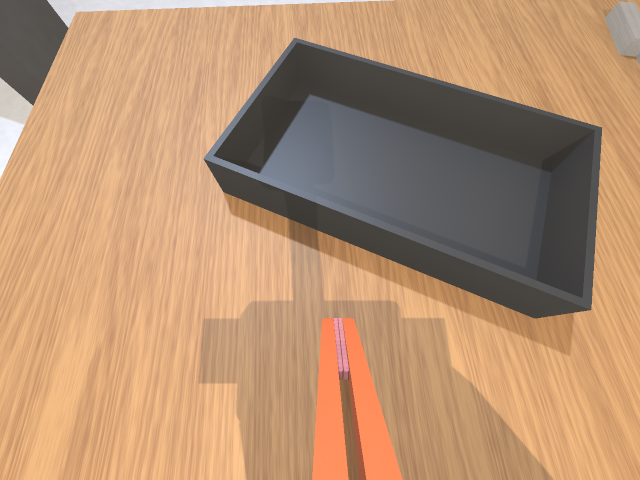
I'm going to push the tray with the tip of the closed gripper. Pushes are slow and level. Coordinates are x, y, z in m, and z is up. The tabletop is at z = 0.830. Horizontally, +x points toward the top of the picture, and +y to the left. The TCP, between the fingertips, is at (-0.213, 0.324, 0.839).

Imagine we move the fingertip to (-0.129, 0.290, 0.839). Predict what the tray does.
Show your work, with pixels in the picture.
The push goes from (337, 321) to (387, 187).
In the picture, it goes mostly up.
The center of mass is at (397, 168).
The push's line passes through the center of mass.
Pushing up, through the center of mass, slides it with almost no turn.
Answer: It slides along with almost no turn.
